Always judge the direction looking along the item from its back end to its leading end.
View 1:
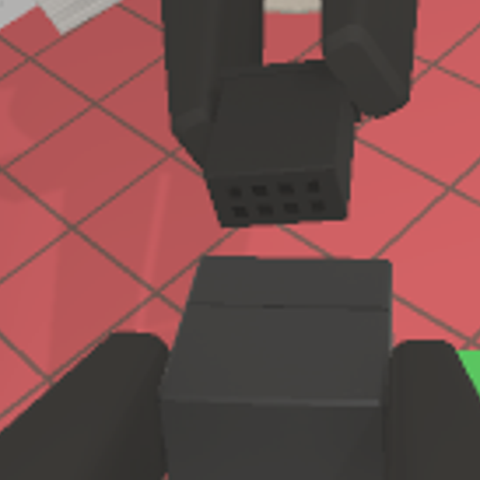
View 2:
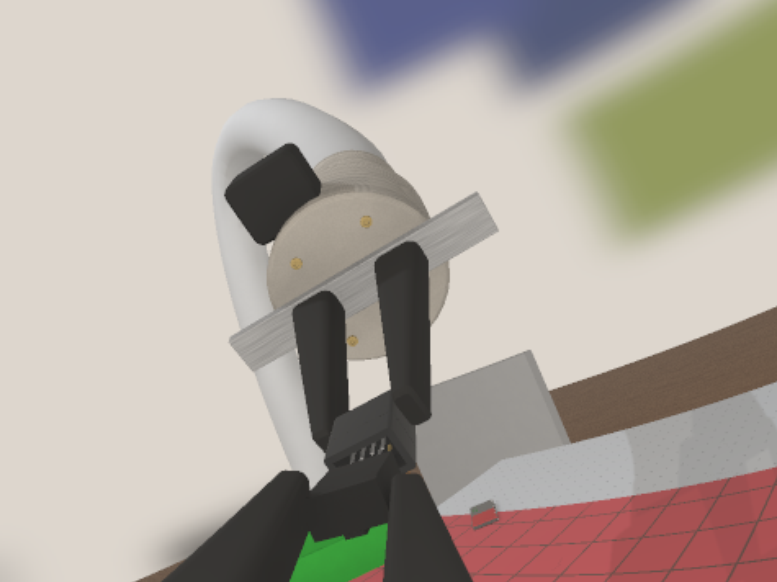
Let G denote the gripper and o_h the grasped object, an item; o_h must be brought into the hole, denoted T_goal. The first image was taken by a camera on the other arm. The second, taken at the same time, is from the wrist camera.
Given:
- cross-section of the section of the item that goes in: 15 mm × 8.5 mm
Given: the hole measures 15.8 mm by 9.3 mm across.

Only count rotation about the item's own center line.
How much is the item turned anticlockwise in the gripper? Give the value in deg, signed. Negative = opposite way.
21.4
